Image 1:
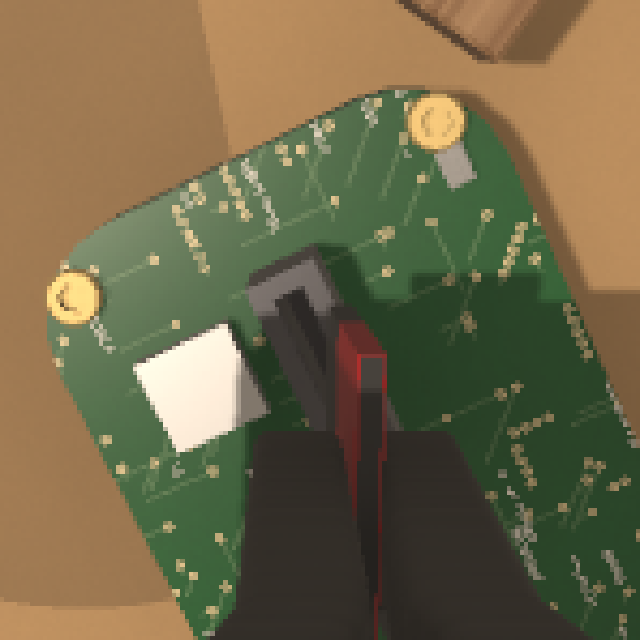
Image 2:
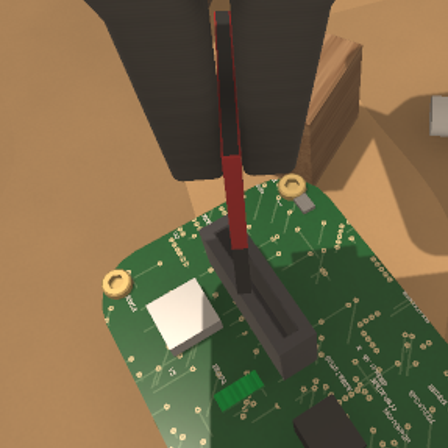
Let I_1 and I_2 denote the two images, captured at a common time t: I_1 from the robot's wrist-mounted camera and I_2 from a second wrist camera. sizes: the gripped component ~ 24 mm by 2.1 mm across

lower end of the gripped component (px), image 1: [336, 435]
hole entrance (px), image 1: [341, 404]
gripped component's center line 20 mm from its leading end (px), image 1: [354, 481]
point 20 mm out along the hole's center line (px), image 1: [341, 449]
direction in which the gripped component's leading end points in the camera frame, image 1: [0.00, -0.23, 0.97]
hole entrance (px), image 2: [254, 278]
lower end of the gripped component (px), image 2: [239, 225]
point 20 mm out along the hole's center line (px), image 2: [241, 222]
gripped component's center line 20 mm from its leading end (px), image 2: [232, 143]
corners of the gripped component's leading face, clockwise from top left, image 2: [229, 166], [242, 165], [251, 293], [237, 294]
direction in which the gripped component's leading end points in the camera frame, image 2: [0.00, 0.57, 0.82]
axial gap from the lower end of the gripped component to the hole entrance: 17.6 mm
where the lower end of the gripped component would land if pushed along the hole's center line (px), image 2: [251, 275]
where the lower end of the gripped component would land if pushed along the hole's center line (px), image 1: [336, 397]
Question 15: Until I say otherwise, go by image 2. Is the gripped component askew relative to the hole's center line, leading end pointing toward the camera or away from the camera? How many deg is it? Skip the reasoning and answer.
toward, 1.4 degrees
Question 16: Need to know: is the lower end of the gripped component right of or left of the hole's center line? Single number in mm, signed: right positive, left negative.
-0.4
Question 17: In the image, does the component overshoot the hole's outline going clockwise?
Yes.
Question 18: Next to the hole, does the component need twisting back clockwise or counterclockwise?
counterclockwise
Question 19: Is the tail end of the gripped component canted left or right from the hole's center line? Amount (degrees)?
right, 4.3 degrees
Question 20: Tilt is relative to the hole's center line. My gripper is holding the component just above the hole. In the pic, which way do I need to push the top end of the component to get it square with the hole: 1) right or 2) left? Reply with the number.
2
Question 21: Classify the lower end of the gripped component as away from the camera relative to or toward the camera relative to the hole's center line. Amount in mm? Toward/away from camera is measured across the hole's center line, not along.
away, 0.8 mm
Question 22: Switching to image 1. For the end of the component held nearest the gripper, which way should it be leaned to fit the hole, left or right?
left
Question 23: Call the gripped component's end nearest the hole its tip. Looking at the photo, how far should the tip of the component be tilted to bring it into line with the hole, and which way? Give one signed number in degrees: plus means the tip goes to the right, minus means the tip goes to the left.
4.1°
